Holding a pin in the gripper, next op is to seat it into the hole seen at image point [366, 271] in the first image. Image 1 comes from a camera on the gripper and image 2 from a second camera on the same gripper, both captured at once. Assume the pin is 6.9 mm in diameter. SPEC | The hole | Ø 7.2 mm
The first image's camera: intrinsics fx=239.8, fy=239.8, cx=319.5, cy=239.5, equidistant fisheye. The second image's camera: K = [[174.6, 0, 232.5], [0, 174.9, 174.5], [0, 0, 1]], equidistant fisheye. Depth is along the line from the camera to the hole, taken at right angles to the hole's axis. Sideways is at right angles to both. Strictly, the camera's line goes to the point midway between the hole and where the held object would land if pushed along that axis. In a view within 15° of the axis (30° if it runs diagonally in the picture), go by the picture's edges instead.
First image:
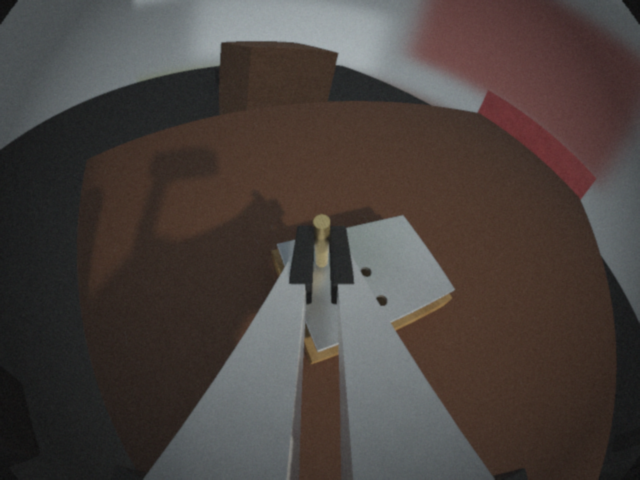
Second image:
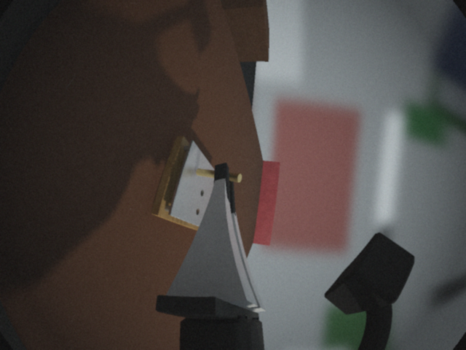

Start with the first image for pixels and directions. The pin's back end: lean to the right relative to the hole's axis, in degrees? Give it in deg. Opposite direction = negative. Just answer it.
-2.4
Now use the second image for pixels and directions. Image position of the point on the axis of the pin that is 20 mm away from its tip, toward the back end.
x=215, y=174
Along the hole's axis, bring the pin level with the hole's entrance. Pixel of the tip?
x=195, y=171
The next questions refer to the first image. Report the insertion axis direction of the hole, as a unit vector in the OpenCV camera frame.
[-0.12, 0.62, 0.78]
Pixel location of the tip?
x=321, y=261
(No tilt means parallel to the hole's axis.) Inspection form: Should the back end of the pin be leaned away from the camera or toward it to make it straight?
The back end should be leaned 13.3° away from the camera.
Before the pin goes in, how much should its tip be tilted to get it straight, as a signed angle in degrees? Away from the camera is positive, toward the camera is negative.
-13.3°
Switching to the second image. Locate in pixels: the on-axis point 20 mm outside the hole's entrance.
x=220, y=195
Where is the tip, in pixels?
x=198, y=171
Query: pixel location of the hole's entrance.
x=202, y=193
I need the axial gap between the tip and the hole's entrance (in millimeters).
3
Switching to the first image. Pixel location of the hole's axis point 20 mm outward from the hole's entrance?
x=376, y=252
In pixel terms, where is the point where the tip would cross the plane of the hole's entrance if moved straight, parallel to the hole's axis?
x=321, y=264
